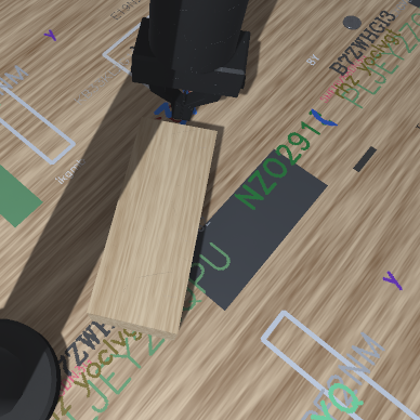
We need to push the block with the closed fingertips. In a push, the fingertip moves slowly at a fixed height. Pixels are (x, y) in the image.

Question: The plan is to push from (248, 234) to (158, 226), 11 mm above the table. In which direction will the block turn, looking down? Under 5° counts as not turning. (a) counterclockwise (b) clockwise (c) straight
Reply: c
